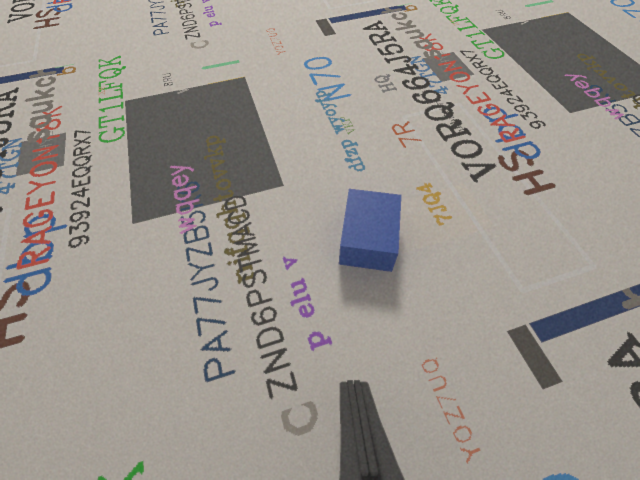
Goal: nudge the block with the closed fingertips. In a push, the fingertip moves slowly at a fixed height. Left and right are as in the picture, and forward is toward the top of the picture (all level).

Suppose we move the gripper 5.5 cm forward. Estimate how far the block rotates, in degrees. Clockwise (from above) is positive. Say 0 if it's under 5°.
14
